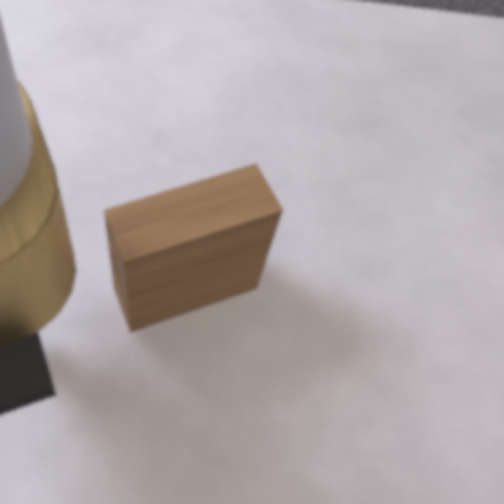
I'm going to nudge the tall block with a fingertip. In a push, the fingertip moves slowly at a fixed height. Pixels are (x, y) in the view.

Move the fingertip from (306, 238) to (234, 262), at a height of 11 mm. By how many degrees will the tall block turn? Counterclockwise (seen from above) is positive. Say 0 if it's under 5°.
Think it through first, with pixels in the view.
In the view, it goes mostly left.
The center of mass is at (188, 253). Projected to the push's height, it's at (186, 278).
The push's line passes through the center of mass.
Pushing left, through the center of mass, slides it with almost no turn.
Answer: 0
